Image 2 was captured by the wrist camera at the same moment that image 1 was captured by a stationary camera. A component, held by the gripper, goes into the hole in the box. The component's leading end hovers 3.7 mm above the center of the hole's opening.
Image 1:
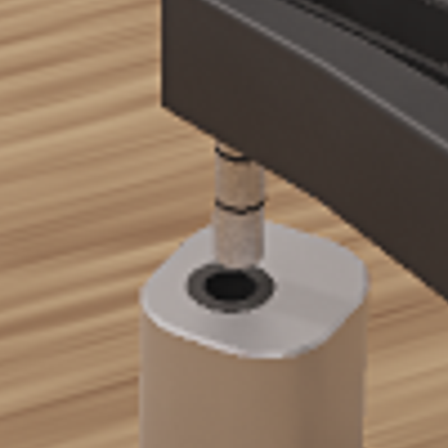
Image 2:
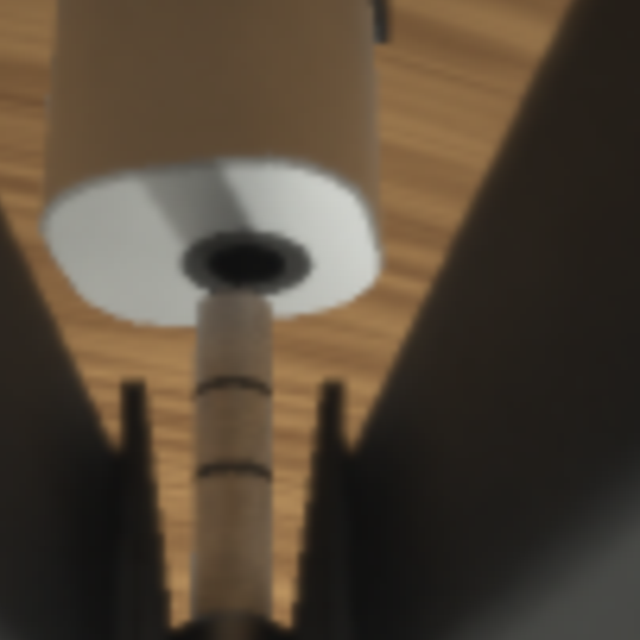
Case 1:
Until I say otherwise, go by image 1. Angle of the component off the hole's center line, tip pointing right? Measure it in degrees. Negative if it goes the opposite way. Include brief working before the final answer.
Tip at x=238, y=259
10 mm back along its center line: x=240, y=192
If it were straight, that would be at x=240, y=192
The difference has a component of 0.0 px left
At about 8.09 px/mm, that's 0.0 / 8.09 = 0.0 mm
Its back end leans asin(0.0 / 10) = 0° that way
So: 0

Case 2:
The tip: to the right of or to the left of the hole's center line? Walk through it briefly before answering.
Tip at x=238, y=259, hole at x=230, y=286
Gap along the axis ≈ 3.7 mm
Pushed straight in, it lands at x=237, y=284
Its miss has a component of 7.2 px right
Scale that way ≈ 7.98 px/mm
Offset = 7.2 / 7.98 = 0.9 mm
So: right
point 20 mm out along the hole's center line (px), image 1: x=233, y=152
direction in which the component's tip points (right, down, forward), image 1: [-0.04, 0.89, 0.46]
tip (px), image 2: x=233, y=299
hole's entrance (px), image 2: x=246, y=264
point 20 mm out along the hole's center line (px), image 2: x=245, y=475
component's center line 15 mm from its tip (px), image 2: x=232, y=459
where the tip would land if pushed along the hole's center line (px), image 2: x=234, y=262
